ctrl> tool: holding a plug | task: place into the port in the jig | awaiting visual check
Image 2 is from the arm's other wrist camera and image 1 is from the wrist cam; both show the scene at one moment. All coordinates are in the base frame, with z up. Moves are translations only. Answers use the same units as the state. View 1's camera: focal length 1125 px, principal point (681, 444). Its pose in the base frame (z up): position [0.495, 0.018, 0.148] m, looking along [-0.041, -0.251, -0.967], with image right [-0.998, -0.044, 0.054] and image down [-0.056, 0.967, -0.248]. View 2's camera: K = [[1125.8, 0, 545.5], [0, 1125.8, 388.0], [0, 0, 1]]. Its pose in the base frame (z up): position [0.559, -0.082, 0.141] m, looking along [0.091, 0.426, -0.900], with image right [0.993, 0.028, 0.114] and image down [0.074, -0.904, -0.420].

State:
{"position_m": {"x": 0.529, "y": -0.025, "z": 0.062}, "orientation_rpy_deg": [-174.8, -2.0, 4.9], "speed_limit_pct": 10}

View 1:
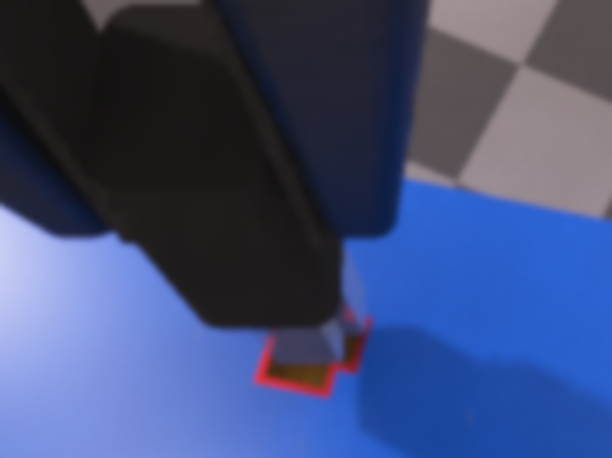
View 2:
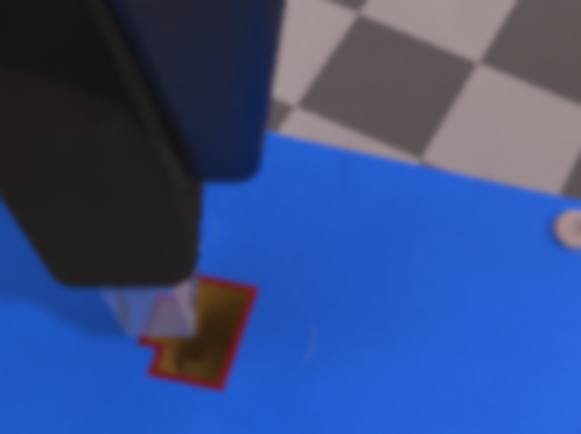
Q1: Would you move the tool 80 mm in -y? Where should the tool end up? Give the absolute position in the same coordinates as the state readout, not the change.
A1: {"x": 0.529, "y": -0.105, "z": 0.062}
